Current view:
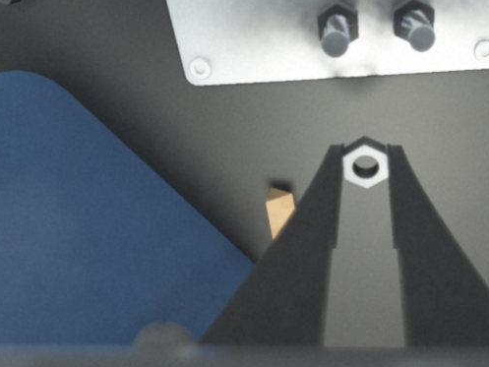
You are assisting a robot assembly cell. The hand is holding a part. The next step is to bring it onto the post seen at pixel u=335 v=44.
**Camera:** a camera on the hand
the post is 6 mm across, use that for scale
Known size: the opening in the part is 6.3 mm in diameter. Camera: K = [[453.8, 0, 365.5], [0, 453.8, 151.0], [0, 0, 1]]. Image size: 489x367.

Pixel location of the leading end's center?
x=365, y=156

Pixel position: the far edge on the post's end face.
x=335, y=58

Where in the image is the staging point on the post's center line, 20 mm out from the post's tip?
x=330, y=76

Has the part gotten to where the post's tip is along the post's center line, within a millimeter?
yes

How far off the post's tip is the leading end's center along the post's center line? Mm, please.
0.2 mm

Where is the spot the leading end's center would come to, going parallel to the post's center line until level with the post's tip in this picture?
x=365, y=155

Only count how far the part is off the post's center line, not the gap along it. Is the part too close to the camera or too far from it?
Too far

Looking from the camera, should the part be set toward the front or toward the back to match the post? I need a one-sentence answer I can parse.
It should be set toward the front.
